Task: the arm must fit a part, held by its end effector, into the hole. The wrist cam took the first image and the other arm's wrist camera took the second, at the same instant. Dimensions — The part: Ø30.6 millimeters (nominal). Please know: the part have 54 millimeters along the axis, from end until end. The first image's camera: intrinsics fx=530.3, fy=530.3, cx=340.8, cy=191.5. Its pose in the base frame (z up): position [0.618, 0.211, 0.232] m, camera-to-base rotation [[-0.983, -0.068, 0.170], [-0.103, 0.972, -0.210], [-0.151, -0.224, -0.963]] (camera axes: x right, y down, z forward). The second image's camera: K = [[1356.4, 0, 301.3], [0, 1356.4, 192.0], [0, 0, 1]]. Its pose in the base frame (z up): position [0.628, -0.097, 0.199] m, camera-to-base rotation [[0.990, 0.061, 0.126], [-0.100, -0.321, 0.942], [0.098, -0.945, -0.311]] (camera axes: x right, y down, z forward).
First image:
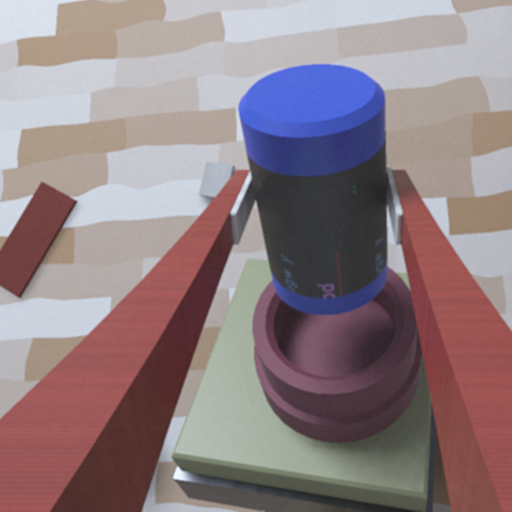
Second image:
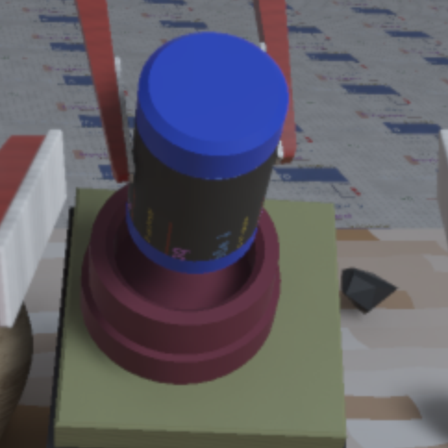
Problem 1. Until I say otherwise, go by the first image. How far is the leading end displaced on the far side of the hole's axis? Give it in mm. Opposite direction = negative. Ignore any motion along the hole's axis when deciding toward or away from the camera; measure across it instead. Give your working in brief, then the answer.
The first image: leading end at (330, 275), hole at (334, 315)
The second image: leading end at (191, 220), hole at (185, 244)
Let g be the gap along the axis, d the offset away from the first image's camera, and s the offset to the right in the first image
s ≈ 0.4 mm
In the first image it looks 10.4 mm out along the axis: 0.56 g + 0.83 d = 10.4
In the second image it looks 5.7 mm out along the axis: 0.58 g - 0.76 d - 0.29 s = 5.7
Solving: g = 14.0 mm, d = 3.1 mm
So: 3.1
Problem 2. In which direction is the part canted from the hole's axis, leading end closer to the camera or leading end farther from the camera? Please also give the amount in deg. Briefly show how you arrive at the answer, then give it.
If it were straight, the part would be seen about 38° from end-on
It's seen about 44° from end-on
Its tail end leans 44 - 38 = 6° farther from the camera, so its leading end points closer to the camera
So: 6° closer
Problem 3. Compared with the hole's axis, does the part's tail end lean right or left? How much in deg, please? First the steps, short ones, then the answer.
Leading end at (330, 275)
50 mm back along its center line: (312, 107)
If it were straight, that would be at (310, 121)
The difference has a component of 4.0 px right
At about 4.85 px/mm, that's 4.0 / 4.85 = 0.8 mm
Its tail end leans asin(0.8 / 50) = 1° that way, so its leading end points left
So: 1° right
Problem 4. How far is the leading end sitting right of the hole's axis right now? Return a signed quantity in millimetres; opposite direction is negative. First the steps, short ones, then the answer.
Leading end at (330, 275), hole at (334, 315)
Gap along the axis ≈ 14.1 mm
Pushed straight in, it lands at (334, 305)
Its miss has a component of 1.4 px right
Scale that way ≈ 3.54 px/mm
Offset = 1.4 / 3.54 = 0.4 mm
So: 0.4
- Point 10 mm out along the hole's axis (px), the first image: (331, 293)
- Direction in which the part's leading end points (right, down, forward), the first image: [0.06, 0.80, 0.60]
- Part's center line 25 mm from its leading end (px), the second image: (201, 163)
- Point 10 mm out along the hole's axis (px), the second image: (188, 219)
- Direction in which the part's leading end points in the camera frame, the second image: [-0.15, 0.52, 0.84]
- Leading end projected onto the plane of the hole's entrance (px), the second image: (187, 254)
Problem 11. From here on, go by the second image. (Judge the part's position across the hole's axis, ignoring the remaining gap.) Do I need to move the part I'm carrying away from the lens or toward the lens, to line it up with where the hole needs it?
I need to move it away from the lens.
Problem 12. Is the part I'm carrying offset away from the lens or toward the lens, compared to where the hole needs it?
It's offset toward the lens.
